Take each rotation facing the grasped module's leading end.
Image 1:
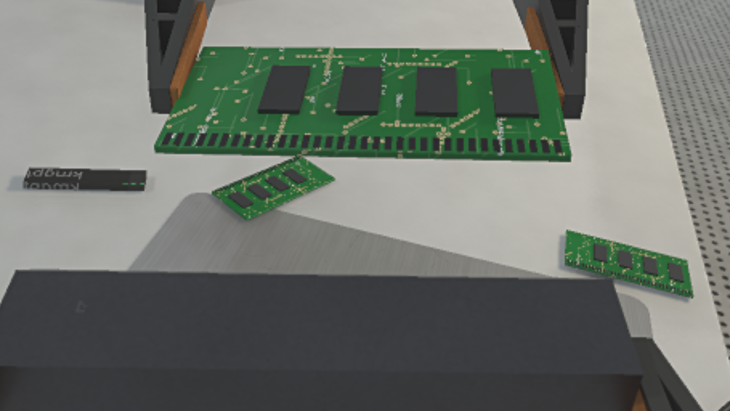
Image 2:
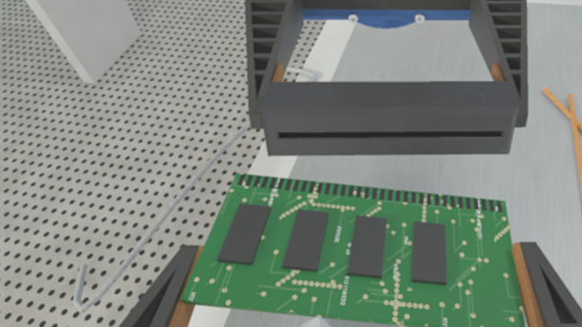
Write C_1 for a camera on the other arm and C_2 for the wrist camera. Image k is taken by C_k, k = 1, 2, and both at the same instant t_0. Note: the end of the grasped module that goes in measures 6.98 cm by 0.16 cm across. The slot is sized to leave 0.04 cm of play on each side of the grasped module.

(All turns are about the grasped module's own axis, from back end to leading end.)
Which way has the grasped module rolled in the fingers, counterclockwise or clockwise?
Counterclockwise
